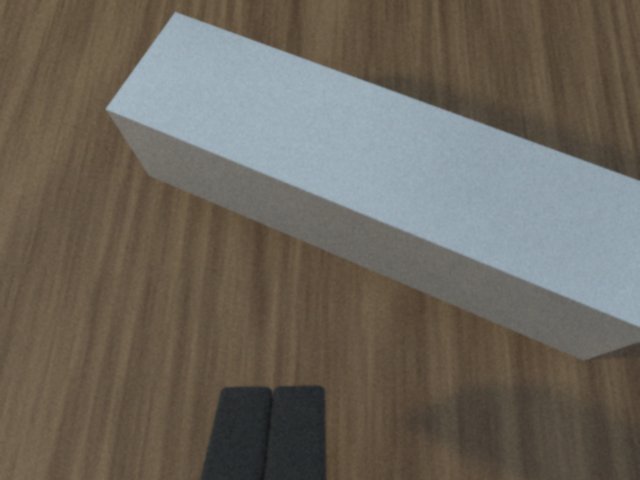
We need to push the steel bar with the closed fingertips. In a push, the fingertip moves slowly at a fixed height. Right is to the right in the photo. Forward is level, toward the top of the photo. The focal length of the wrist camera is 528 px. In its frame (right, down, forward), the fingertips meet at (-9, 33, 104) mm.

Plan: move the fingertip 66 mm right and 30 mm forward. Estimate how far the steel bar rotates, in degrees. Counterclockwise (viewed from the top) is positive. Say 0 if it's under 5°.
14
